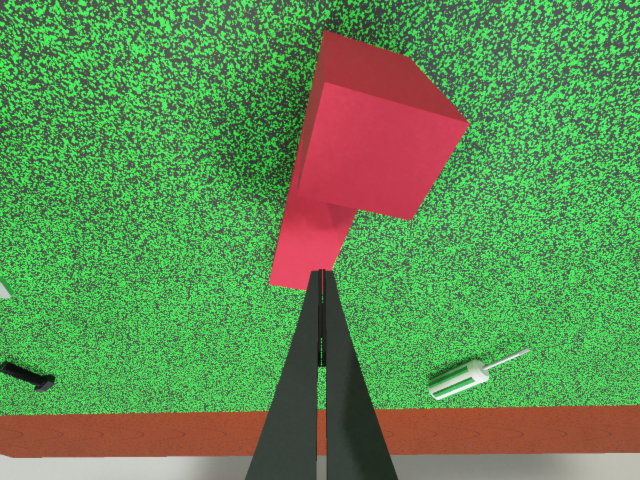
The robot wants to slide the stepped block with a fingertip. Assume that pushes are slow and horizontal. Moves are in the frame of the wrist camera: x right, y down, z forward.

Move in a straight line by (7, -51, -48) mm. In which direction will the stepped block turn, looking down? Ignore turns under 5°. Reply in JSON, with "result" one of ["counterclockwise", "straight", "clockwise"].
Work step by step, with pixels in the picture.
The push goes from (322, 278) to (346, 125).
In the picture, it goes mostly up.
The center of mass is at (335, 176). Projected to the push's height, it's at (337, 214).
The push's line passes through the center of mass.
Pushing up, through the center of mass, slides it with almost no turn.
Answer: {"result": "straight"}

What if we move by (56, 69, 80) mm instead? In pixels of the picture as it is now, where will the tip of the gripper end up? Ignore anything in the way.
(397, 358)

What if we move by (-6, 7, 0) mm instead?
(309, 293)

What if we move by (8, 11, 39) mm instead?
(335, 288)
